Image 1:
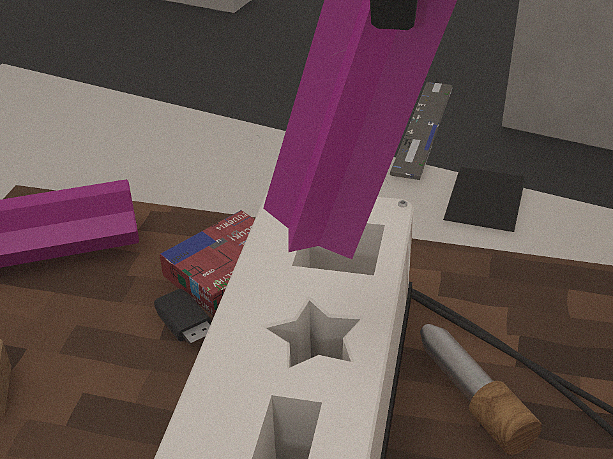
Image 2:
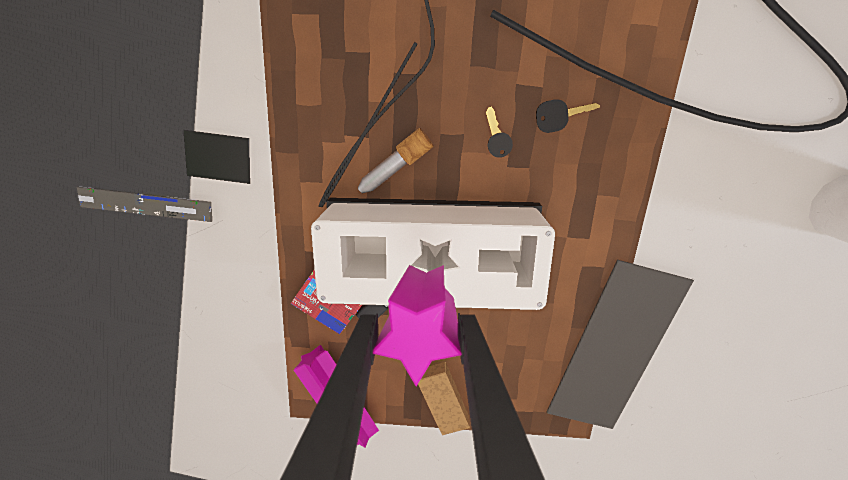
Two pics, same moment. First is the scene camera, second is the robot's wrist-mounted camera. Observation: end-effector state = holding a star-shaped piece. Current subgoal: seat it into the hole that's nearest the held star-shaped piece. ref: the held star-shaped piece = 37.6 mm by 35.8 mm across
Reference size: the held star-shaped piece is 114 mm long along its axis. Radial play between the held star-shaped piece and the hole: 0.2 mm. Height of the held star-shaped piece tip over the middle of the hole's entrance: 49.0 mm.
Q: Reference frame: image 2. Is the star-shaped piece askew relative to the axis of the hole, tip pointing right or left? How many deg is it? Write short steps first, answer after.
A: Tip at [426, 288]
50 mm back along its center line: [423, 304]
If it were straight, that would be at [423, 328]
The difference has a component of 1.5 px left
At about 1.78 px/mm, that's 1.5 / 1.78 = 0.8 mm
Its rear end leans asin(0.8 / 50) = 1° that way, so its tip points right
Answer: Right, 1 deg
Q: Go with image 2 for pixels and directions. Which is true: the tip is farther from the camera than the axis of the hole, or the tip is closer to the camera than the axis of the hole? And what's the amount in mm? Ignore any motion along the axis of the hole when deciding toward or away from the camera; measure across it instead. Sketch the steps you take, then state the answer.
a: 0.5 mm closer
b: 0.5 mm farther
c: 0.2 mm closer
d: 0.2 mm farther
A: Image 2: tip at [426, 288], hole at [434, 259]
Image 1: tip at [314, 227], hole at [315, 332]
Let g be the gap along the axis, d the offset away from image 2's camera, and s the offset to the right in image 2
s ≈ -4.9 mm
In image 2 it looks 19.5 mm out along the axis: 0.39 g + 0.92 d + 0.02 s = 19.5
In image 1 it looks 38.2 mm out along the axis: 0.71 g + 0.17 d - 0.68 s = 38.2
Solving: g = 49.0 mm, d = 0.5 mm
Answer: b
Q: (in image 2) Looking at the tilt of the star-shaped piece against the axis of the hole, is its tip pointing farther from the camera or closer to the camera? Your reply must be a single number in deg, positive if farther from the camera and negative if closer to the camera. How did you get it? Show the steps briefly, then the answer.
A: Tip at [426, 288]
50 mm back along its center line: [423, 304]
If it were straight, that would be at [423, 328]
The difference has a component of 21.6 px closer to the camera
At about 1.56 px/mm, that's 21.6 / 1.56 = 13.8 mm
Its rear end leans asin(13.8 / 50) = 16° that way, so its tip points farther from the camera
Answer: 16
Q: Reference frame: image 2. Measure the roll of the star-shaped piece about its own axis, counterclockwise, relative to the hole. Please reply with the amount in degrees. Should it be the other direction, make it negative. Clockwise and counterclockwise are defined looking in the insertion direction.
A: 1
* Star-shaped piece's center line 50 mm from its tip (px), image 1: [354, 114]
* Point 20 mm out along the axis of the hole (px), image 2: [434, 270]
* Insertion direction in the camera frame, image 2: [0.04, -0.34, 0.94]
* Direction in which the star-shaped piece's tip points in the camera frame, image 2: [0.04, -0.07, 1.00]
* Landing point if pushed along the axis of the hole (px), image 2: [428, 260]
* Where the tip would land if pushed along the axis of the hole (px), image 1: [316, 323]
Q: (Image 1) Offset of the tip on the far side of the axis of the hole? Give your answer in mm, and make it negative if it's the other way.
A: 5.0
